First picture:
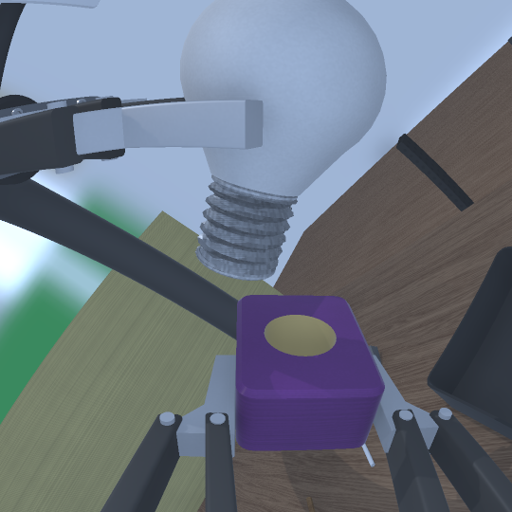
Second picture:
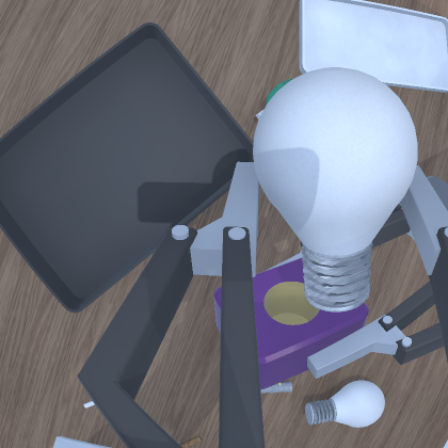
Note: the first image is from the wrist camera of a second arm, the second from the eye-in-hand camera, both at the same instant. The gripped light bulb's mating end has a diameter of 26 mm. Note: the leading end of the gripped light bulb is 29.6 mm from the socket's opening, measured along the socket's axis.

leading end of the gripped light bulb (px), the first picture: [235, 262]
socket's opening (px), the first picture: [300, 333]
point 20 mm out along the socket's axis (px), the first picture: [305, 284]
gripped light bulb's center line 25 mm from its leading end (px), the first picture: [255, 184]
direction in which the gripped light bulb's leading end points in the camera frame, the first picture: [-0.20, 0.79, 0.58]
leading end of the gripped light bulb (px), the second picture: [336, 292]
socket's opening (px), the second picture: [292, 302]
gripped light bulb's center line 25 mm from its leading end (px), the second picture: [337, 237]
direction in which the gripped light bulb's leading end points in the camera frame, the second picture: [0.10, 0.95, 0.29]
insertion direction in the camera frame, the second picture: [0.00, 0.87, 0.49]
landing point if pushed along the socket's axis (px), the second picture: [326, 334]
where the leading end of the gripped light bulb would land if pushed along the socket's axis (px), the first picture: [236, 340]

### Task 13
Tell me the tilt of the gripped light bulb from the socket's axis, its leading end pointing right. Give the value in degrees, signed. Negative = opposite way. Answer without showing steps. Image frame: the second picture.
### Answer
8

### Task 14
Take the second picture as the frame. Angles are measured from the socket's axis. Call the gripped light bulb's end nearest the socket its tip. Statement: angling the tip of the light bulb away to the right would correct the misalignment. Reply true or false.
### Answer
false

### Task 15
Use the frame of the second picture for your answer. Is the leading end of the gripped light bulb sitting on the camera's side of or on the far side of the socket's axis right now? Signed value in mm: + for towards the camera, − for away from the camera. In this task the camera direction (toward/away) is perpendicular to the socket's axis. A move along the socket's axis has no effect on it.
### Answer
15.4

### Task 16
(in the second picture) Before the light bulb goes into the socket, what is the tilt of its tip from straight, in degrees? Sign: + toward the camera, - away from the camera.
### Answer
+11°

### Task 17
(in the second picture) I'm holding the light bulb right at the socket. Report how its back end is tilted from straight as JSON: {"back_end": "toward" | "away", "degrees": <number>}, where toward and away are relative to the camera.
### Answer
{"back_end": "away", "degrees": 11}

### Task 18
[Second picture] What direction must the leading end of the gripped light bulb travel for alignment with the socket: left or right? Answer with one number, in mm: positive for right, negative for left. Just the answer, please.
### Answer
-17.9

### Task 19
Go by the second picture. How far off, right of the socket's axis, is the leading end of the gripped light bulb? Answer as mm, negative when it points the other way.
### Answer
17.9
